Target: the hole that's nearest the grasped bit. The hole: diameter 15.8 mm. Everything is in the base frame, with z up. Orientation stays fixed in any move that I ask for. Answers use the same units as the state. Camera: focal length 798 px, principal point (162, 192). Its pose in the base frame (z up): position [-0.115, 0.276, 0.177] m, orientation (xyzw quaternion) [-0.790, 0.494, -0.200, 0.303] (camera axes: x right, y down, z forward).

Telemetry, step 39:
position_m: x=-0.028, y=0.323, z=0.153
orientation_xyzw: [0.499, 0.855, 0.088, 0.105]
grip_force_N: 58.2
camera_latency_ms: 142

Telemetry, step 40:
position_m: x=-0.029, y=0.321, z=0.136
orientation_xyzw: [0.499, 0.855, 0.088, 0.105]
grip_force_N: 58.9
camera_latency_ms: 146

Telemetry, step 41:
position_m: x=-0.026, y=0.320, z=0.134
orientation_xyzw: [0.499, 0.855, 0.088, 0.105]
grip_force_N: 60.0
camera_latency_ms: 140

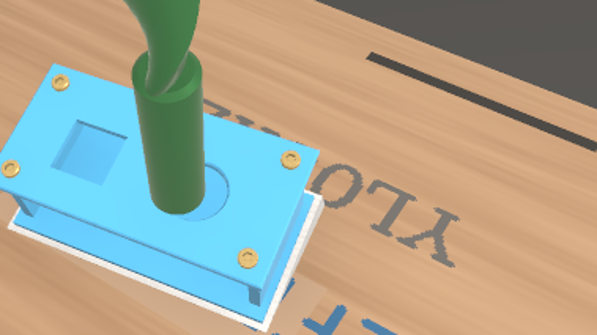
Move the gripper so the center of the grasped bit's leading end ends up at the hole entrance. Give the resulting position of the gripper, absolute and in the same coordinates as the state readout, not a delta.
x=-0.017, y=0.319, z=0.126
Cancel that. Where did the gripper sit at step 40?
x=-0.029, y=0.321, z=0.136
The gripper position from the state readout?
x=-0.026, y=0.320, z=0.134
